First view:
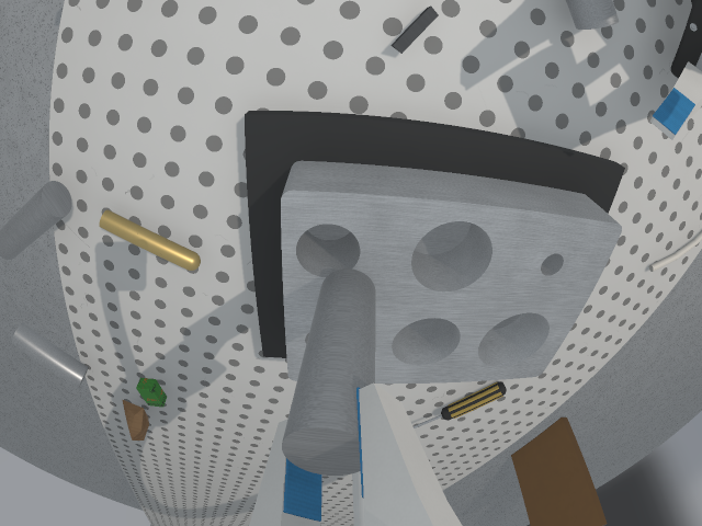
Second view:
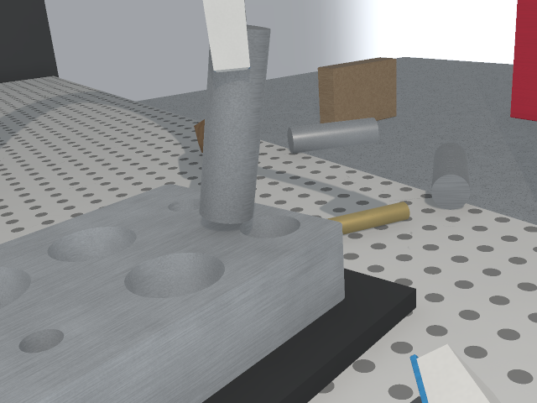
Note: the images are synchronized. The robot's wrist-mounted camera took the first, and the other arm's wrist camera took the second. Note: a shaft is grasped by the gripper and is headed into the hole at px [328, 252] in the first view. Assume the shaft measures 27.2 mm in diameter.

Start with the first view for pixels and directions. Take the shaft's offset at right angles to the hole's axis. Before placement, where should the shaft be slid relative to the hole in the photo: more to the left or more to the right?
It should be slid more to the left.

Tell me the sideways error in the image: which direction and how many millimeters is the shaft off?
Right, 9.6 mm

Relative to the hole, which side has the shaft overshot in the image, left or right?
Right

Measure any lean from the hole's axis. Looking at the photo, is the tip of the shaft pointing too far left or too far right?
It's pointing too far right.

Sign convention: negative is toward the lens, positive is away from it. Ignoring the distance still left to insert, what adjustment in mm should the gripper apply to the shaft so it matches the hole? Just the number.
-19.7

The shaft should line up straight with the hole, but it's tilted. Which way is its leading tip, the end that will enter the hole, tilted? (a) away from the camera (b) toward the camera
a

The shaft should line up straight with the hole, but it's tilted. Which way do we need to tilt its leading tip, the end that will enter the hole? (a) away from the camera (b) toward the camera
b

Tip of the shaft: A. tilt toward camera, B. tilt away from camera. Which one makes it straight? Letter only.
A
